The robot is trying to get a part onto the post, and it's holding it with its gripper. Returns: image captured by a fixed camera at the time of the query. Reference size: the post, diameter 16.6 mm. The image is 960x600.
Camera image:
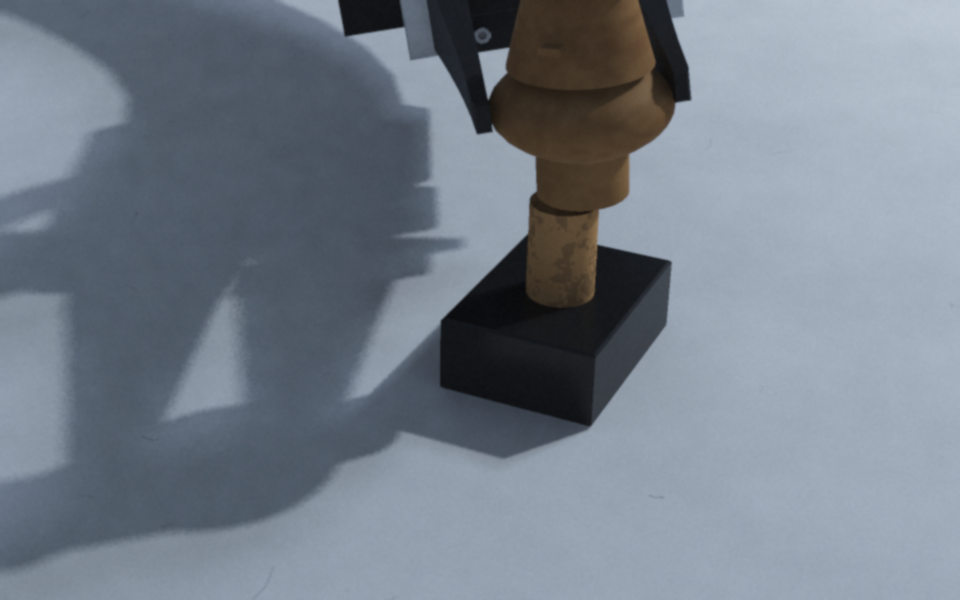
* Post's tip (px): [564, 201]
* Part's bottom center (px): [583, 192]
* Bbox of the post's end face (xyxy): [529, 186, 599, 216]
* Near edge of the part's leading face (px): [582, 211]
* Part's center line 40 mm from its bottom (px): [579, 28]
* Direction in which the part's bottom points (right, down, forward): [0.05, 0.88, 0.46]
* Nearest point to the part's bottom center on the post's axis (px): [564, 190]
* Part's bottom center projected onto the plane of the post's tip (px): [582, 203]
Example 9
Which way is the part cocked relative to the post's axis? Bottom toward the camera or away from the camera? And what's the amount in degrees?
Toward, 1 deg
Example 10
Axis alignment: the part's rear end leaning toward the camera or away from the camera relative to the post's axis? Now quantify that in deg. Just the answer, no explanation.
Away, 1 deg
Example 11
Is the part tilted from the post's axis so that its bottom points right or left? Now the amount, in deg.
Right, 4 deg
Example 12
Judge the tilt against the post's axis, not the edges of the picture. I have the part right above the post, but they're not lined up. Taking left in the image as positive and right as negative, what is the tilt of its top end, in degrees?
4°
